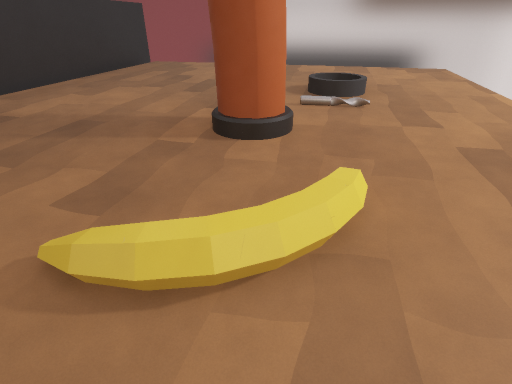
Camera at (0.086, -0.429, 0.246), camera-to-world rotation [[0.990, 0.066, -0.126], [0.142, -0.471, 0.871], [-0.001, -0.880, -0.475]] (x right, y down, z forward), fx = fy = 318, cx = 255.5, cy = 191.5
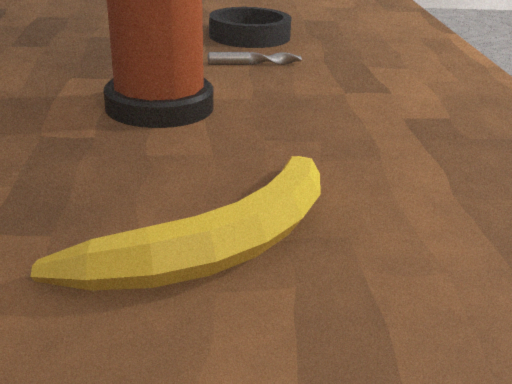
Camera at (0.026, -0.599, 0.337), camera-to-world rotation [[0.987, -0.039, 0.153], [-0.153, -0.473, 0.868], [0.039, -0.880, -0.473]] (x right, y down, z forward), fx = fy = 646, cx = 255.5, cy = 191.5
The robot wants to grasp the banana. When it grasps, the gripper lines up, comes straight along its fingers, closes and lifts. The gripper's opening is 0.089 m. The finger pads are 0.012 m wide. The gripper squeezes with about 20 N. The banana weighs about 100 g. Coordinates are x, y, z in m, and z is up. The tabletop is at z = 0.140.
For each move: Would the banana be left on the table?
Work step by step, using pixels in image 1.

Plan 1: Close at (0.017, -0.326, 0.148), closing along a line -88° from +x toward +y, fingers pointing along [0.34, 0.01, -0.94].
Open fingertips: (84, 355) and (172, 213)
Their height above the table: 0.008 m
Way in: clear.
The fingers overlap it by 0.020 m from their tips.
Width at the pads: 0.030 m
Once gripped, the pads press on it about 10° from head-on.
Weight: about 100 g
Center of mass: (255, 225)
The pads can hold that.
Answer: No
